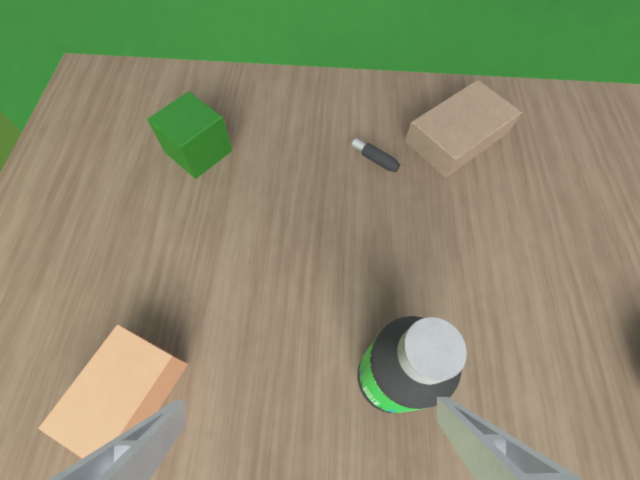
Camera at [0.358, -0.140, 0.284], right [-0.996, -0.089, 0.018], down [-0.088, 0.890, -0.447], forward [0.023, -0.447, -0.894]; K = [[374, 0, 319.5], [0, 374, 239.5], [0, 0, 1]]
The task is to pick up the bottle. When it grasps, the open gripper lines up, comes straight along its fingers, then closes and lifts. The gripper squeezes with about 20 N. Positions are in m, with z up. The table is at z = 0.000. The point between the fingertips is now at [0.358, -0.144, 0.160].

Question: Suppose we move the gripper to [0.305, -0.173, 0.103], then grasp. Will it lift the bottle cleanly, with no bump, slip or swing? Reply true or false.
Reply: true

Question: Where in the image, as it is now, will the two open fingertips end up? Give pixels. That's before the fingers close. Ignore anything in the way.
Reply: [350, 361] and [511, 359]
